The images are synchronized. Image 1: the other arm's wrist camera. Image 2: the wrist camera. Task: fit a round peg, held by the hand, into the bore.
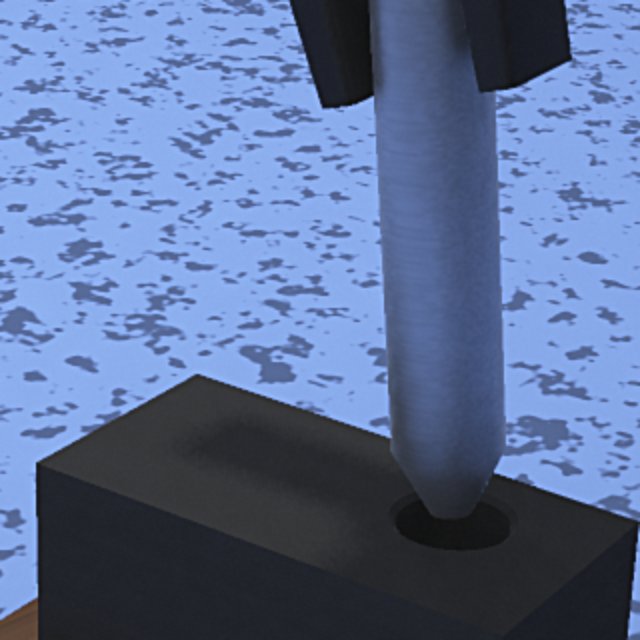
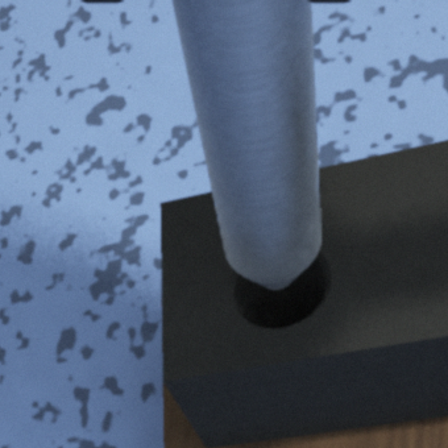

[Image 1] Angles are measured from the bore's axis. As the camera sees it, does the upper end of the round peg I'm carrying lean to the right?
No
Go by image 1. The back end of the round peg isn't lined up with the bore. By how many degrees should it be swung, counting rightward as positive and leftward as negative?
+6°
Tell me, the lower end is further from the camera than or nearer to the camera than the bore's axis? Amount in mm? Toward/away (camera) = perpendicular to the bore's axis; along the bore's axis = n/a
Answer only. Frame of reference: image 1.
nearer, 0.7 mm
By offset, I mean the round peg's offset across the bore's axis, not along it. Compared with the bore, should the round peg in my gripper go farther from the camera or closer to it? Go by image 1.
It should go farther from the camera.
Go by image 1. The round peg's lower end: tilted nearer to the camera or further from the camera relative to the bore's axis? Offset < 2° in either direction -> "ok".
nearer
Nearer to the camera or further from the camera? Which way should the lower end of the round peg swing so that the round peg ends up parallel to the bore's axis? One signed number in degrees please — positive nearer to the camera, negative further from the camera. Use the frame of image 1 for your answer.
-3
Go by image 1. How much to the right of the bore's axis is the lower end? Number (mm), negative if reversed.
-0.4
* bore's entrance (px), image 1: [453, 518]
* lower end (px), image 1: [451, 509]
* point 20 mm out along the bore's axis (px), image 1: [464, 364]
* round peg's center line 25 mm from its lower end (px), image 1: [443, 309]
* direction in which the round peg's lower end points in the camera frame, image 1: [0.04, 0.93, 0.36]
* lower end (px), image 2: [276, 274]
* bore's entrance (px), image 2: [278, 284]
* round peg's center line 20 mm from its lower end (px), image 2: [264, 181]
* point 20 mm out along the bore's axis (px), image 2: [250, 197]
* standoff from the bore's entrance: 1.5 mm
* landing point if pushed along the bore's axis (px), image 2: [278, 280]
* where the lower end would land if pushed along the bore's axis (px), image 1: [450, 520]
